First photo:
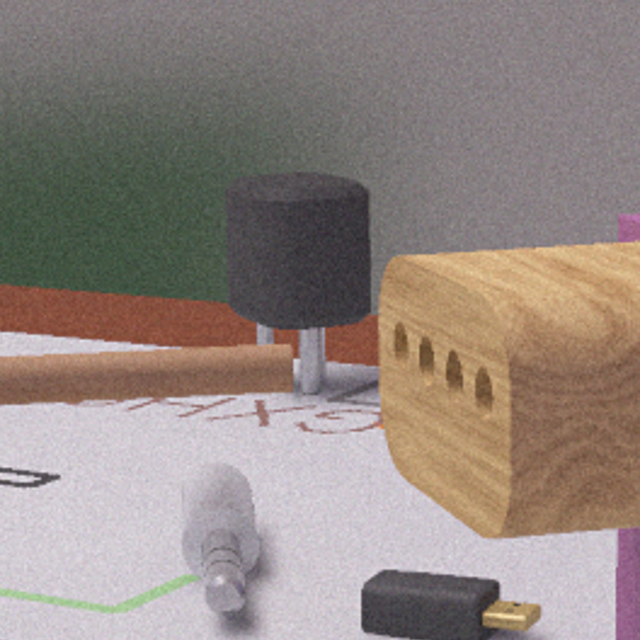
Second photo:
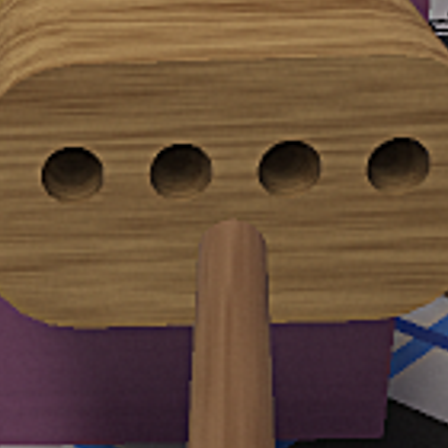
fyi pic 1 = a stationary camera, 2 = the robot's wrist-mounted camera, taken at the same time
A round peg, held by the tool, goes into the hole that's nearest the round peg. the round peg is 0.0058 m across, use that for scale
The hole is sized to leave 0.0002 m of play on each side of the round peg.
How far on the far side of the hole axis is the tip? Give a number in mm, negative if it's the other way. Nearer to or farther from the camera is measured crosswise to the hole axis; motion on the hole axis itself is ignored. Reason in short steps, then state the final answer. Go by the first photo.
The first photo: tip at (290, 368), hole at (426, 360)
The second photo: tip at (232, 250), hole at (181, 172)
Let g be the gap along the axis, d the offset away from the first photo's camera, and s the offset downward in the first photo
s ≈ -0.2 mm
In the first photo it looks 16.3 mm out along the axis: 0.95 g + 0.3 d = 16.3
In the second photo it looks 2.9 mm across the axis (right is positive): -1.0 d - 0.01 s = 2.9
Solving: g = 18.1 mm, d = -2.9 mm
Answer: -2.9
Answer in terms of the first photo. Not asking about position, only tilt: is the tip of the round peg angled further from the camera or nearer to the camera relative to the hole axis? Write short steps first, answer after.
If it were straight, the round peg would be seen about 76° from end-on
It's seen about 83° from end-on
Its back end leans 83 - 76 = 7° further from the camera, so its tip points nearer to the camera
Answer: Nearer
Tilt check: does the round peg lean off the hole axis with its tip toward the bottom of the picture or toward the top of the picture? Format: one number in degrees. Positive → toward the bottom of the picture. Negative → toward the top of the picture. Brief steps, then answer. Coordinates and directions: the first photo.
Tip at (290, 368)
30 mm back along its center line: (40, 379)
If it were straight, that would be at (43, 385)
The difference has a component of 6.5 px toward the top of the picture
At about 8.45 px/mm, that's 6.5 / 8.45 = 0.8 mm
Its back end leans asin(0.8 / 30) = 2° that way, so its tip points toward the bottom of the picture
Answer: 2
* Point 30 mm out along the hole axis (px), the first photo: (187, 377)
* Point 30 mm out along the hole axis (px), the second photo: (216, 331)
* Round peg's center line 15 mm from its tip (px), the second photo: (231, 340)
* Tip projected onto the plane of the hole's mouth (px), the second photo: (209, 164)
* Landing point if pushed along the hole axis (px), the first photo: (433, 358)
